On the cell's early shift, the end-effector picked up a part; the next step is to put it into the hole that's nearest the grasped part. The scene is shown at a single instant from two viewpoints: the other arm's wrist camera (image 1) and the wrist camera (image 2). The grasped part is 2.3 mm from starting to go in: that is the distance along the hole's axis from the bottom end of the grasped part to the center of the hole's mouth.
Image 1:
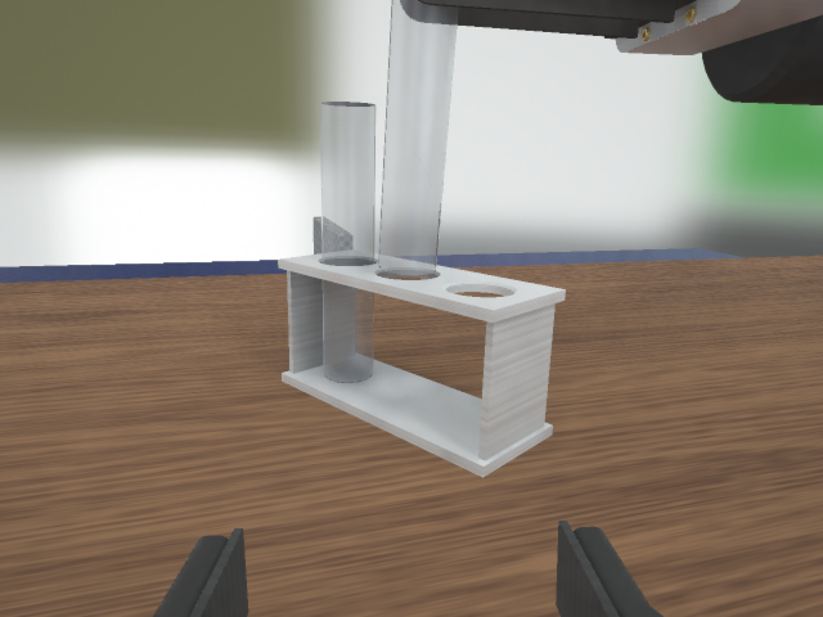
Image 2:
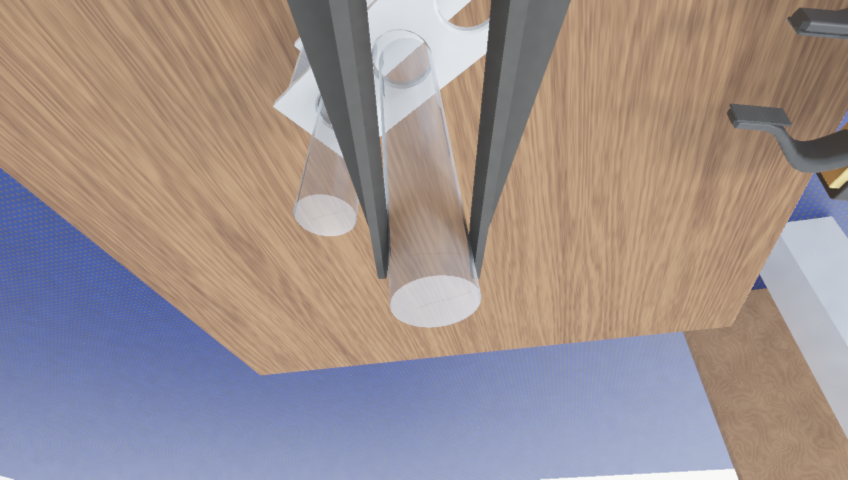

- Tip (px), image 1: (407, 269)
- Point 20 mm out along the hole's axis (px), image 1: (408, 226)
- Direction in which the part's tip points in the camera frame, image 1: [-0.07, 0.94, 0.33]
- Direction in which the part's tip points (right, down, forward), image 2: [-0.09, -0.75, 0.65]
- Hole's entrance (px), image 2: (400, 60)
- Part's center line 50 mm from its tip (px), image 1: (415, 148)
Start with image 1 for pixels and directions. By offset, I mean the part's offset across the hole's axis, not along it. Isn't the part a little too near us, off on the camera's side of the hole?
Yes
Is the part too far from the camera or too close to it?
Too close to the camera, by 2.5 mm.
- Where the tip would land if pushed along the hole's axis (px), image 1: (406, 274)
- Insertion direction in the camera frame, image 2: [0.00, -0.78, 0.62]
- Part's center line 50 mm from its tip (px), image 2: (414, 130)
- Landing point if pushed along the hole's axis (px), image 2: (406, 61)
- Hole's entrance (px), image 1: (407, 273)
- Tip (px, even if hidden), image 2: (406, 63)
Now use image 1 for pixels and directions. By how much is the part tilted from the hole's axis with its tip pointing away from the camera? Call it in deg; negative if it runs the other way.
5
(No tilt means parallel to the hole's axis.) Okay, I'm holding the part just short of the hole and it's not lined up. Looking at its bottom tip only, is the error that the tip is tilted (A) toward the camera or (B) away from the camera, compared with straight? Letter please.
B
